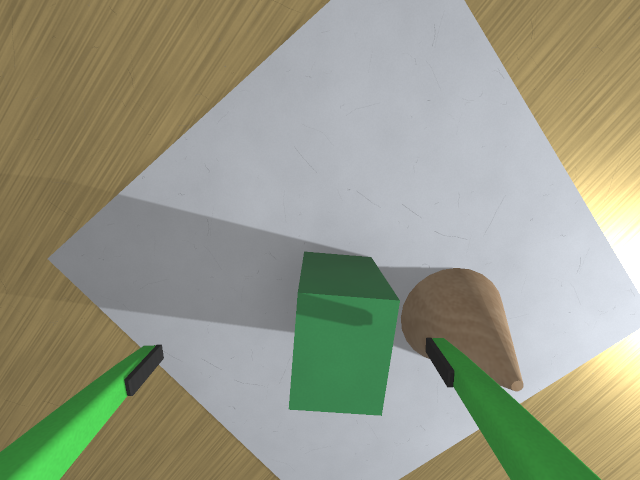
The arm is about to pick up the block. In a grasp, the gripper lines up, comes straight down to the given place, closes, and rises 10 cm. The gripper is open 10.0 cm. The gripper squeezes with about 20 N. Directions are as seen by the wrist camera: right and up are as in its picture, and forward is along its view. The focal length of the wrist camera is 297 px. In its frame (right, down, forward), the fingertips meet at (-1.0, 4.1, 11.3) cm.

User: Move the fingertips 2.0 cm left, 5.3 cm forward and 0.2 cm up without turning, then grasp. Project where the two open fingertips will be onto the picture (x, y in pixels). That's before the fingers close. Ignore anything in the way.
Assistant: (178, 312) and (356, 308)

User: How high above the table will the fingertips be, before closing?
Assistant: 2.0 cm

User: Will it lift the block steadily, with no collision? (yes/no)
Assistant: no

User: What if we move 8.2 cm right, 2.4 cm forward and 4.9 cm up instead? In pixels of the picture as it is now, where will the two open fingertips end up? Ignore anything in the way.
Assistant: (369, 226) and (583, 221)

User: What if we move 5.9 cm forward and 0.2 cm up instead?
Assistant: (217, 310) and (389, 305)

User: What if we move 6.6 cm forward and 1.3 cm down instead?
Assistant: (221, 330) and (386, 326)

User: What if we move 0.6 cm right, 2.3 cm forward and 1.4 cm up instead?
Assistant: (203, 300) and (421, 295)

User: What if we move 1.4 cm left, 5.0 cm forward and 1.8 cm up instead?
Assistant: (185, 284) and (367, 279)

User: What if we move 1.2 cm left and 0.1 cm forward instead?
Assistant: (134, 349) and (393, 342)
